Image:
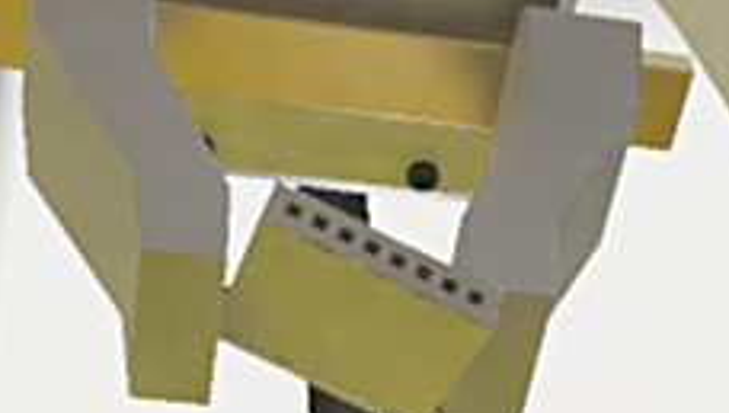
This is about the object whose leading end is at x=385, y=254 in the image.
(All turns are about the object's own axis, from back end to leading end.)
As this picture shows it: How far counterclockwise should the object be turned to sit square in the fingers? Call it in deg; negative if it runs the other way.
18.0

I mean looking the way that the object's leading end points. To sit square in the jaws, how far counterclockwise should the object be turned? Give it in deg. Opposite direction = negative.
-18.0

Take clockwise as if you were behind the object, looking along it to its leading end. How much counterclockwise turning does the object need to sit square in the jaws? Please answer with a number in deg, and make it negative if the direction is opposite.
-18.0
